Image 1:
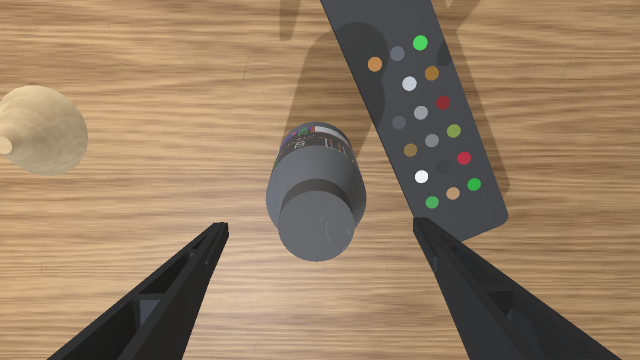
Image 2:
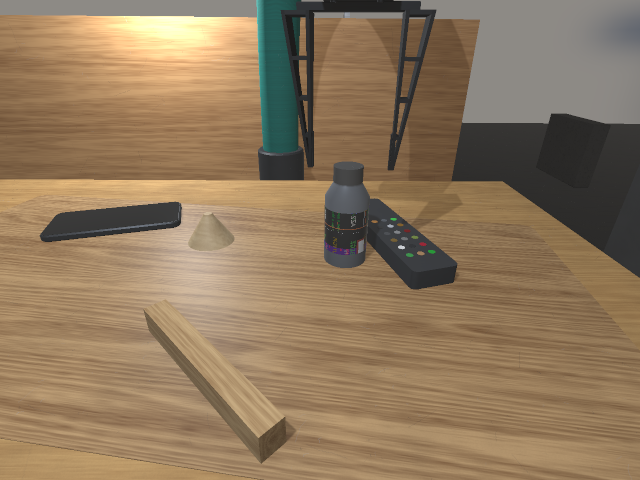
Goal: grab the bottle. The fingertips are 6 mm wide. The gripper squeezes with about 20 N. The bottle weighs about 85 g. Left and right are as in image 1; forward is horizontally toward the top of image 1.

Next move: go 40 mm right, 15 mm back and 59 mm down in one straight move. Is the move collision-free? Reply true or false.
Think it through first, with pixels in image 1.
Path of the gripper's tip: (320, 226) to (398, 208)
Height above the table: 96 mm to 37 mm
After 28 mm, a finger hits the bottle at (274, 214).
Answer: false
